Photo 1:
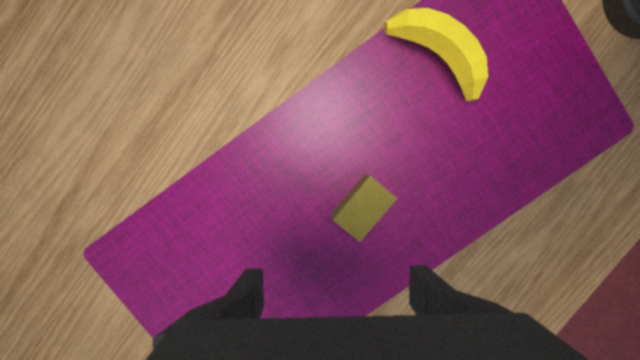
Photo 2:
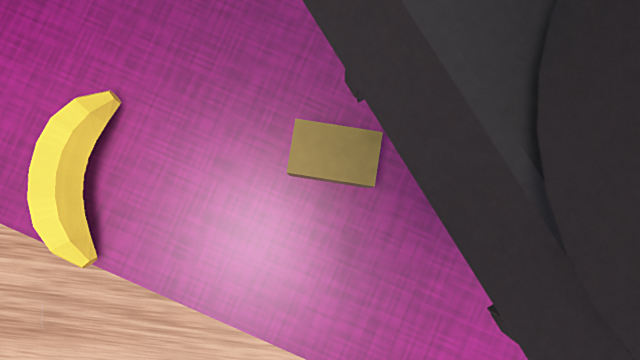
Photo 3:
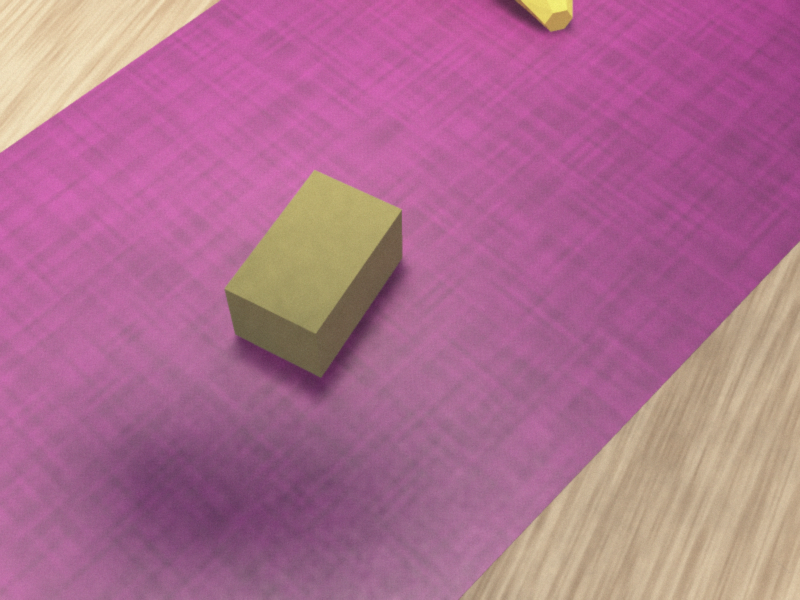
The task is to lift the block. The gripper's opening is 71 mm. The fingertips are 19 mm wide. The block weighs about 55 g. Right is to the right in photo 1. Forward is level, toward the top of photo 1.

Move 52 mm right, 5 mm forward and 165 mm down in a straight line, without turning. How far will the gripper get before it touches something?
About 144 mm
